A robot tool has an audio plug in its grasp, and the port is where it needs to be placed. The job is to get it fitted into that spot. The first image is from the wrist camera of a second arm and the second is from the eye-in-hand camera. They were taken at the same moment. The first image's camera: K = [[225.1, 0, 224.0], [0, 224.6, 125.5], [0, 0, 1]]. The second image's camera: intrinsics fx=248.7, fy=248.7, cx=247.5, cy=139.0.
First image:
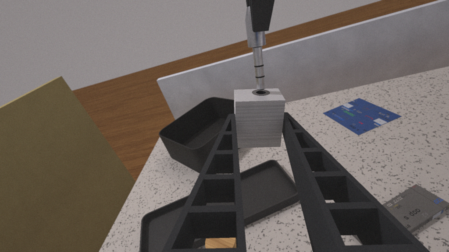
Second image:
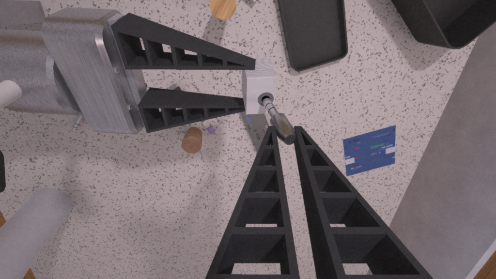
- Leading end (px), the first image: (261, 89)
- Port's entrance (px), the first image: (260, 92)
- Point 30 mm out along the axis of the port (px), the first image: (263, 49)
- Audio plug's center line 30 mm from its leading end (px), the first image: (256, 45)
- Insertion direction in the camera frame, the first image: [0.03, 0.87, 0.49]
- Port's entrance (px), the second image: (265, 99)
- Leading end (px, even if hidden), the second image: (266, 101)
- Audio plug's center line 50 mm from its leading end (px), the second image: (288, 136)
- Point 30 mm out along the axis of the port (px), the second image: (272, 123)
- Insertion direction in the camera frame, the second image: [-0.12, -0.68, 0.73]
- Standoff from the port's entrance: 2.3 mm
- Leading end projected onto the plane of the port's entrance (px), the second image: (265, 99)
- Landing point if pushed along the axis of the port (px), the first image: (261, 92)
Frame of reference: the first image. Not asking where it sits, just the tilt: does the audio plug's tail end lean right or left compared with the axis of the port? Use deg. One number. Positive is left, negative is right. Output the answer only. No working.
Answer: 8
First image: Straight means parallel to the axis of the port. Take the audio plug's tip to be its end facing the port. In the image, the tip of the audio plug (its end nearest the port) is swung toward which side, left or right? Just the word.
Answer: right
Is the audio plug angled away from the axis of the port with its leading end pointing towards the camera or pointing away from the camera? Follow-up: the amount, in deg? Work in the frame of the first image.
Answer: Towards, 4°
